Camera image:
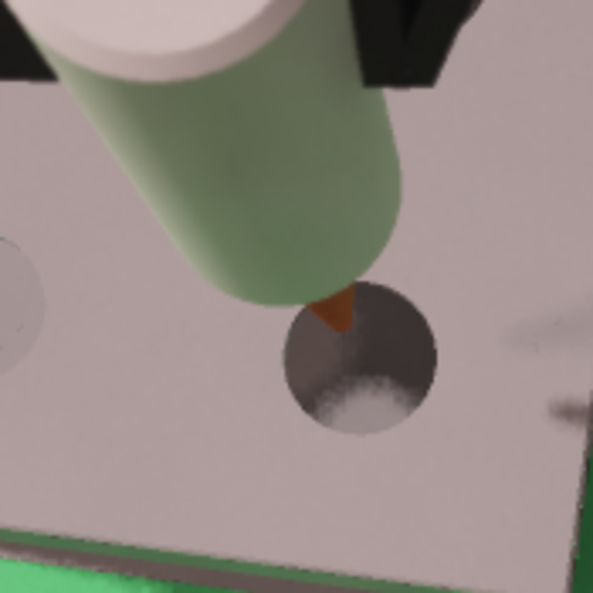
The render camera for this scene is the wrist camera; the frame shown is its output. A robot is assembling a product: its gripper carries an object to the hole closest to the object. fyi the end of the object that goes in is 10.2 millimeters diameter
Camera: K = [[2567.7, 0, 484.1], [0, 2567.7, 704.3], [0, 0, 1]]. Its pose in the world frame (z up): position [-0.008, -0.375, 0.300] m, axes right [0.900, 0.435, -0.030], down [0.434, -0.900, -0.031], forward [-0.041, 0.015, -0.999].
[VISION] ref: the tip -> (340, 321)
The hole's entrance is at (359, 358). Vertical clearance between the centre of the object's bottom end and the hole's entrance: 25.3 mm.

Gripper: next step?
It's lined up and straight, so push it straight in.

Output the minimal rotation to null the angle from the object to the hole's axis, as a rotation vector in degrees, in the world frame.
[0, 0, 0]

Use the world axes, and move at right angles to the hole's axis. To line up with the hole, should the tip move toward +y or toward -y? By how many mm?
+y, 0.7 mm

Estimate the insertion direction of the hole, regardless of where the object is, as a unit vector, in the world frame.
[0.00, 0.00, -1.00]

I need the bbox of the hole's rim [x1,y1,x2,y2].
[283, 281, 436, 434]

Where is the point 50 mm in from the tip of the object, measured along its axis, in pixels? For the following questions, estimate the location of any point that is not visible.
(282, 188)

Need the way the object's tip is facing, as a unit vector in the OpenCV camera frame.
[0.02, 0.03, 1.00]

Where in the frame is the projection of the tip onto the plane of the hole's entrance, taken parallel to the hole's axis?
(363, 367)

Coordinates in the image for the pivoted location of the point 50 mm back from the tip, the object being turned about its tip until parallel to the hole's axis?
(277, 188)
